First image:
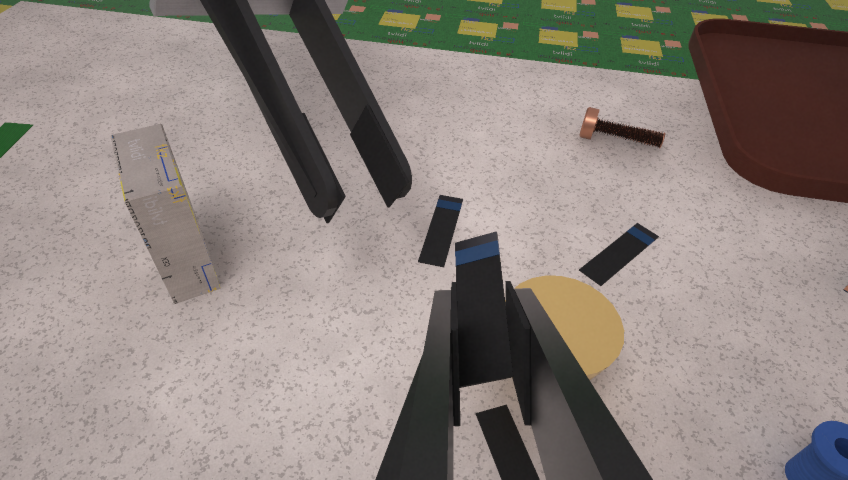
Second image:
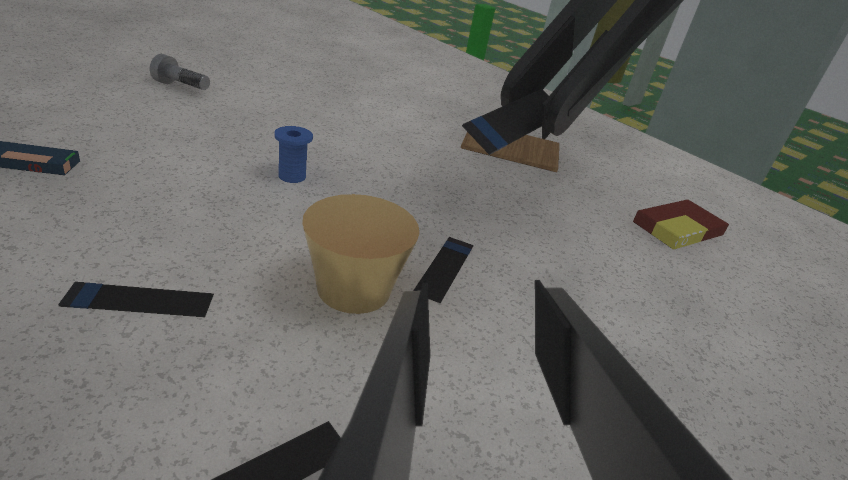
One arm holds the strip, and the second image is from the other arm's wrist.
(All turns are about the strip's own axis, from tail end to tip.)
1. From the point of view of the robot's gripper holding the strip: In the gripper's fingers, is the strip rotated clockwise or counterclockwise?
counterclockwise

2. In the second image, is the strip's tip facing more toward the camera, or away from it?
toward

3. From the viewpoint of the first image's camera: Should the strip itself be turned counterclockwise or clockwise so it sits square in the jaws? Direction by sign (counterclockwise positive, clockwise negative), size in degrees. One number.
-18.2
